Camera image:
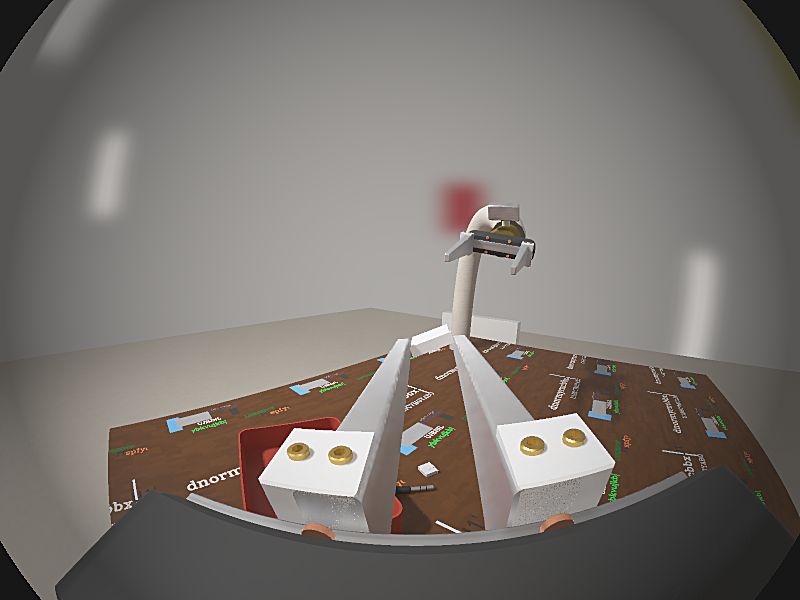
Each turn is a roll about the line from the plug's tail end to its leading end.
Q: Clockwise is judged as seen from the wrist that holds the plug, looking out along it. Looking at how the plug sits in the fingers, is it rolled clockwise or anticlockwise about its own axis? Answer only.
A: anticlockwise
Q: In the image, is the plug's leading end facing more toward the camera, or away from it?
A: away
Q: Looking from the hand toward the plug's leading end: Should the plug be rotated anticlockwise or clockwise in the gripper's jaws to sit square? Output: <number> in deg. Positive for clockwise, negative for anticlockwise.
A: 18
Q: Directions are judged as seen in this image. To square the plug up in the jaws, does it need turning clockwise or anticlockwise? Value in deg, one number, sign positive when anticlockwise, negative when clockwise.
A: -18
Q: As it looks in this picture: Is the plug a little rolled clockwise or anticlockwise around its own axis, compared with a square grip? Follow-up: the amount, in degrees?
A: 18° anticlockwise
